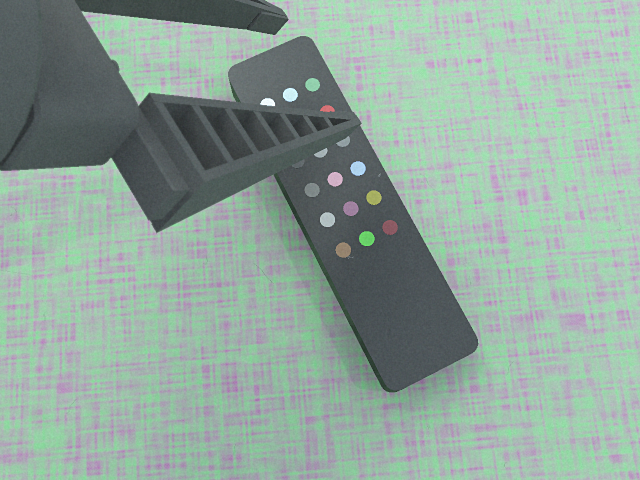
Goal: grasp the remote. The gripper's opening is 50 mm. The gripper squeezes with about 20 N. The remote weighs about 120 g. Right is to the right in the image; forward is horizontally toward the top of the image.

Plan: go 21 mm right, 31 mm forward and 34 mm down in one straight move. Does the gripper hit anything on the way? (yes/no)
no
